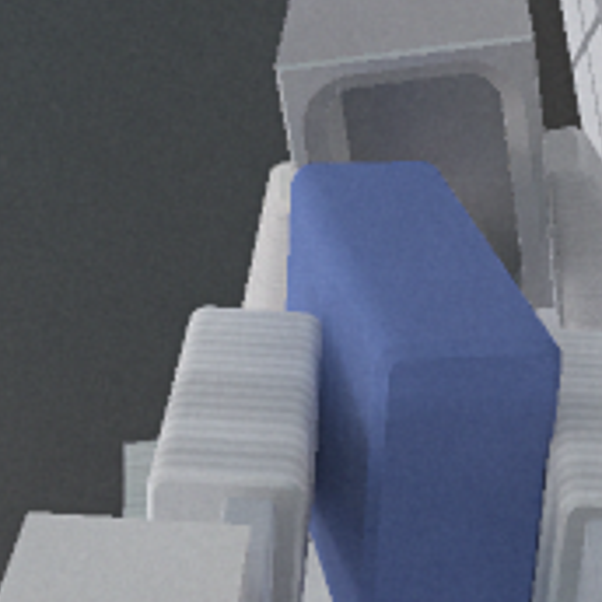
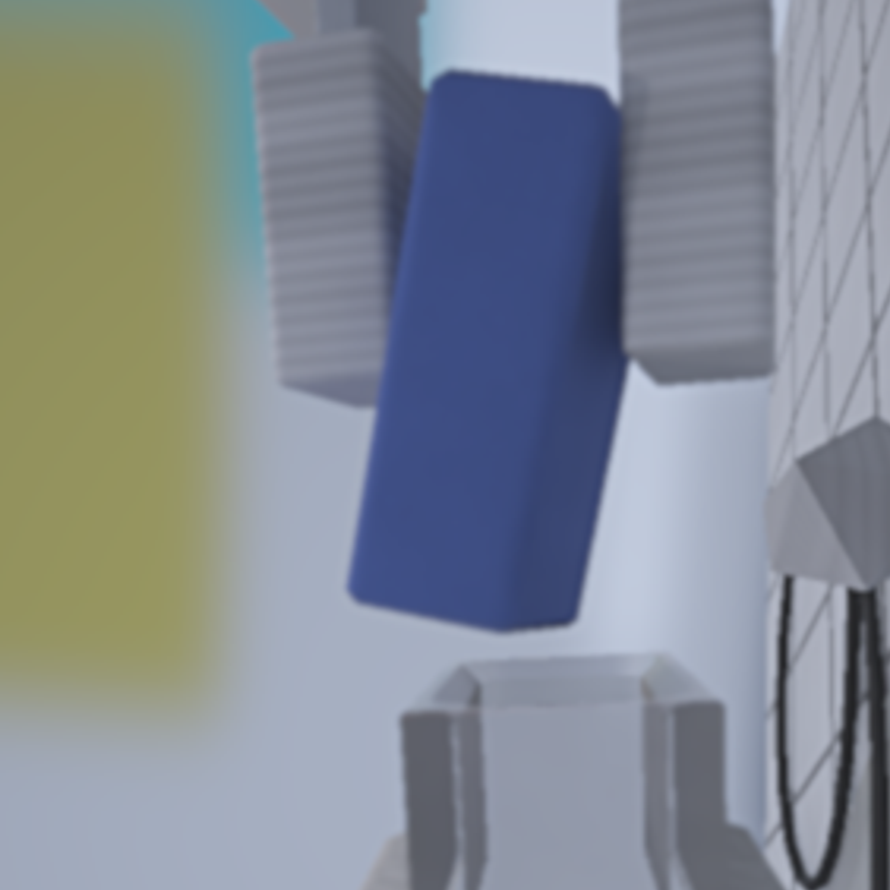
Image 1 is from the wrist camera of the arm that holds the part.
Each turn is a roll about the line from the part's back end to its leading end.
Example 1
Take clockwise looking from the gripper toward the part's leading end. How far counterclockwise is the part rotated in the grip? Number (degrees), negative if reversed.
0
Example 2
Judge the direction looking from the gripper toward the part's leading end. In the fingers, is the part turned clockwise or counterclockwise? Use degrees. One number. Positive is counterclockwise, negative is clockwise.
0
